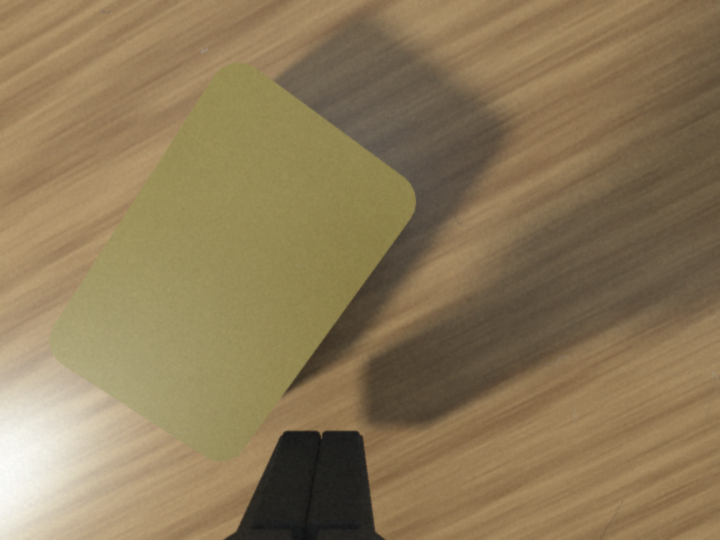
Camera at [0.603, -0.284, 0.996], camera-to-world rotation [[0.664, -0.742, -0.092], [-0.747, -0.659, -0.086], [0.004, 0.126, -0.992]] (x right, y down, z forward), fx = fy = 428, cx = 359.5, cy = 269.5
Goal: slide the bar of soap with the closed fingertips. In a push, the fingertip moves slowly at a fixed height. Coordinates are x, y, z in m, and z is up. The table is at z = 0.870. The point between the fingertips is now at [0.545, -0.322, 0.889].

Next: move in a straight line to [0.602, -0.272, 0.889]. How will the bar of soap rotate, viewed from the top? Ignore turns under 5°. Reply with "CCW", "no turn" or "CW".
CCW
